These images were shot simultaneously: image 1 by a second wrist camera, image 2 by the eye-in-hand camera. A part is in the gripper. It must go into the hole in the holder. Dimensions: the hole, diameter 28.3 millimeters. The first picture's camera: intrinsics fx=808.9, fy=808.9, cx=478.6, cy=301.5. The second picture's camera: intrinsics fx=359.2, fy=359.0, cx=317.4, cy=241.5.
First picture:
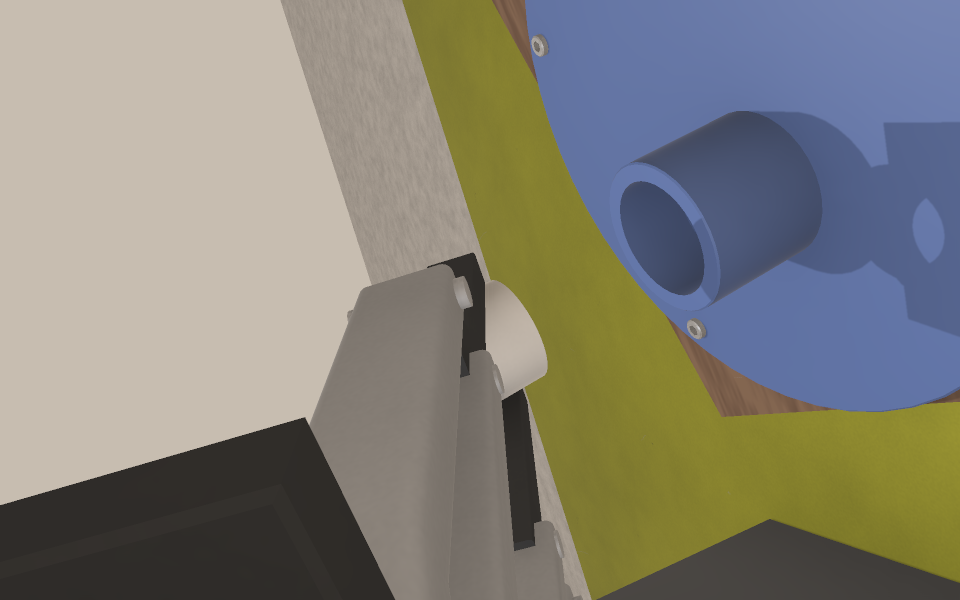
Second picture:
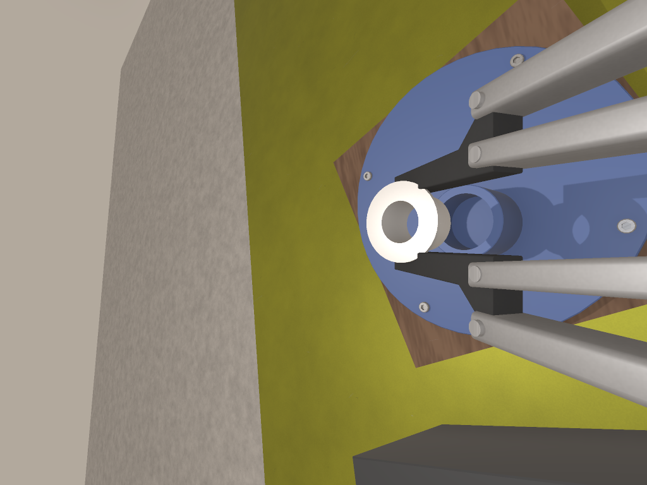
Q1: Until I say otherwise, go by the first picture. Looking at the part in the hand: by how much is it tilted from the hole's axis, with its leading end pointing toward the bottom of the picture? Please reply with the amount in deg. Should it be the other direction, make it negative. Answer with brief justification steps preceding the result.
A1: Leading end at [515, 328]
10 mm back along its center line: [475, 351]
If it were straight, that would be at [475, 350]
The difference has a component of 0.2 px toward the bottom of the picture
At about 4.82 px/mm, that's 0.2 / 4.82 = 0.0 mm
Its tail end leans asin(0.0 / 10) = 0° that way
So: 0

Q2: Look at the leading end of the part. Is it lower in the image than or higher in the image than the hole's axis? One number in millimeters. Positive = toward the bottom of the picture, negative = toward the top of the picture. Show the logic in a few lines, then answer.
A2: Leading end at [515, 328], hole at [659, 239]
Gap along the axis ≈ 40.0 mm
Pushed straight in, it lands at [662, 247]
Its miss has a component of 8.7 px toward the bottom of the picture
Scale that way ≈ 4.43 px/mm
Offset = 8.7 / 4.43 = 2.0 mm
So: 2.0

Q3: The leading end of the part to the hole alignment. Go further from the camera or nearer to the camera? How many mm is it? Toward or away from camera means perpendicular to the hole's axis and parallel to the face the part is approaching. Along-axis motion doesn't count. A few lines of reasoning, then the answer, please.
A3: The first picture: leading end at [515, 328], hole at [659, 239]
The second picture: leading end at [424, 223], hole at [463, 221]
Let g be the gap along the axis, d the offset away from the first picture's camera, and s the offset downward in the first picture
s ≈ 2.0 mm
In the first picture it looks 34.9 mm out along the axis: 0.86 g + 0.51 d = 34.9
In the second picture it looks 2.2 mm across the axis (down is positive): 0.57 d + 0.82 s = 2.2
Solving: g = 40.0 mm, d = 1.0 mm
So: Nearer, 1.0 mm

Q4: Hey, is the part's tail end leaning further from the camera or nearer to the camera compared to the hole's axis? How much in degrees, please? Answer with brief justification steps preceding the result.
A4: If it were straight, the part would be seen about 71° from end-on
It's seen about 71° from end-on
Its tail end leans 71 - 71 = 0°
So: 0°

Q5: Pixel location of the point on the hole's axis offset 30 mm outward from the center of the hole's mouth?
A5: [551, 298]

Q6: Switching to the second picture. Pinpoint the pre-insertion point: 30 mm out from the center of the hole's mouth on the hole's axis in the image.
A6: [435, 219]

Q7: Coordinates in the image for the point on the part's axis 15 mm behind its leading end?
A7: [405, 222]

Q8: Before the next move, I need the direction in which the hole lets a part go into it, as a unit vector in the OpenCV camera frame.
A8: [0.70, 0.00, 0.71]

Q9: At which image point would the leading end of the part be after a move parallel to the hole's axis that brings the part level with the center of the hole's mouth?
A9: [463, 226]

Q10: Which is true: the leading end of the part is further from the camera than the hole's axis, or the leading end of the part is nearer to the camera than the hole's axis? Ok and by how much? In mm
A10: Nearer, 0.3 mm
